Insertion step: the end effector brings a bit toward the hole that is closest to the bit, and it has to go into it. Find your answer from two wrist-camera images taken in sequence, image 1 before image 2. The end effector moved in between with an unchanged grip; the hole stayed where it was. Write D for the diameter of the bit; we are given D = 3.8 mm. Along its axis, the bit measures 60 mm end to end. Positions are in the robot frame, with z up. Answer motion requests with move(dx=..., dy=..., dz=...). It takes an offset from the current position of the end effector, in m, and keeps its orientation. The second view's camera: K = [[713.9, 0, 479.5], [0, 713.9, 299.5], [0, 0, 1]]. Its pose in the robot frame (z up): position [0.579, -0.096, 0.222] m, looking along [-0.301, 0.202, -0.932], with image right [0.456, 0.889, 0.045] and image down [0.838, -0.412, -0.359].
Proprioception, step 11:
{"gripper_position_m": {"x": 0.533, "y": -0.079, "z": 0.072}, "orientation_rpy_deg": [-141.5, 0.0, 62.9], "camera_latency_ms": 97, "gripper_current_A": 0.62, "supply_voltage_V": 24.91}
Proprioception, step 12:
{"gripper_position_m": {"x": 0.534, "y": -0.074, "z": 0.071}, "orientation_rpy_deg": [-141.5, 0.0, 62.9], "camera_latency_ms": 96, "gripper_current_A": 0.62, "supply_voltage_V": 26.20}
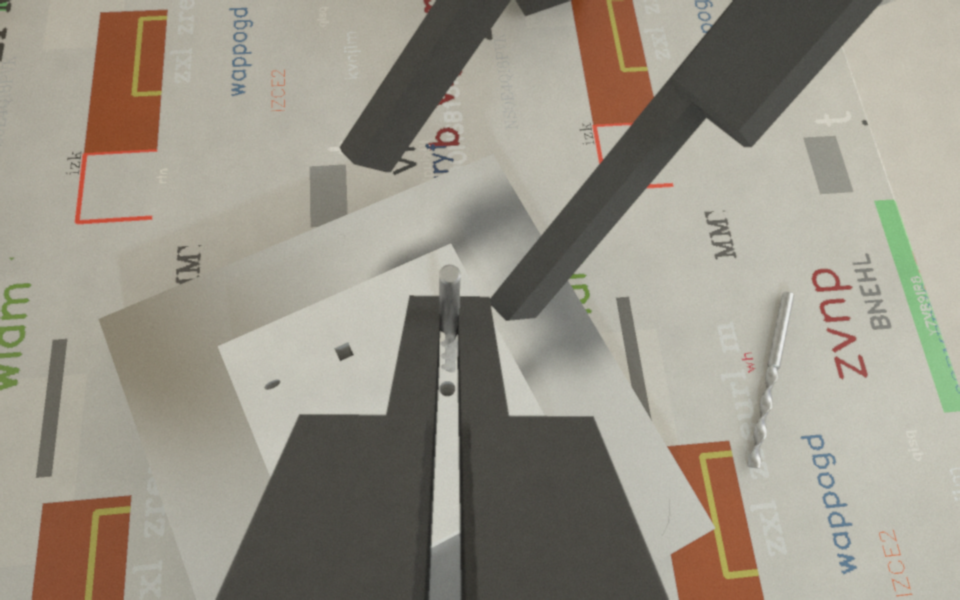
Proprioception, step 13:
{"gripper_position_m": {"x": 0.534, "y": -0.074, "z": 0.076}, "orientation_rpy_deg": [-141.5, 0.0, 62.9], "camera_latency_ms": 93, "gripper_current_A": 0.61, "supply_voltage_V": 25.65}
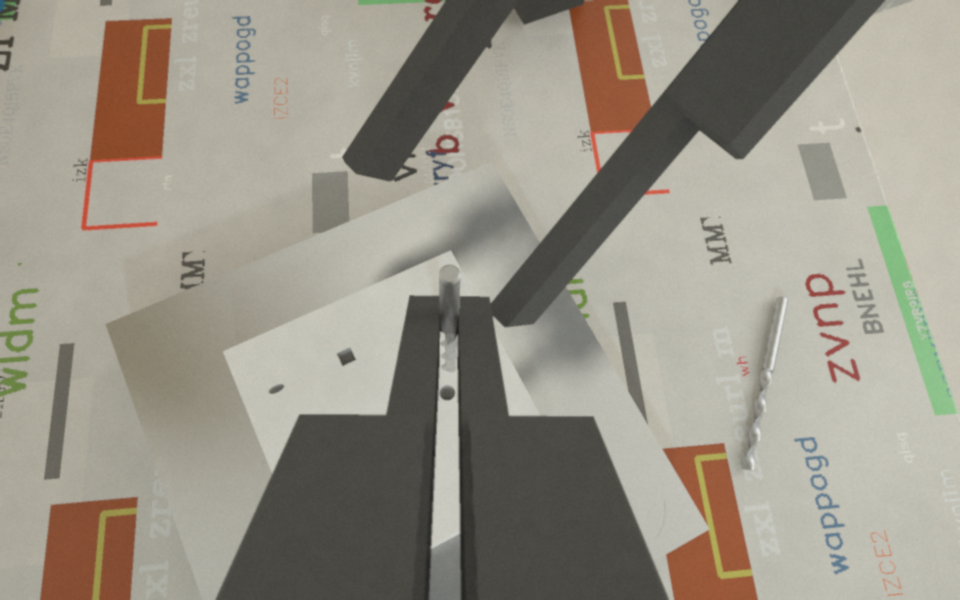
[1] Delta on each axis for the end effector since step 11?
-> {"x": 0.001, "y": 0.005, "z": 0.004}
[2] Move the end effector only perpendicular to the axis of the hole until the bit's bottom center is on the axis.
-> move(dx=0.003, dy=-0.002, dz=0.000)
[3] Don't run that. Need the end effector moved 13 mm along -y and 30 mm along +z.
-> move(dx=0.000, dy=-0.013, dz=0.030)
